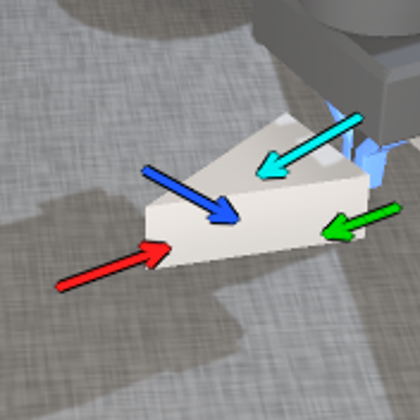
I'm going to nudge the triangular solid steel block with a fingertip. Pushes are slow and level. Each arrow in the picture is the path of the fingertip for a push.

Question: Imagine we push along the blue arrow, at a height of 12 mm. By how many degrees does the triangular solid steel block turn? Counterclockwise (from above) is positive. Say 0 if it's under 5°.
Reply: 38
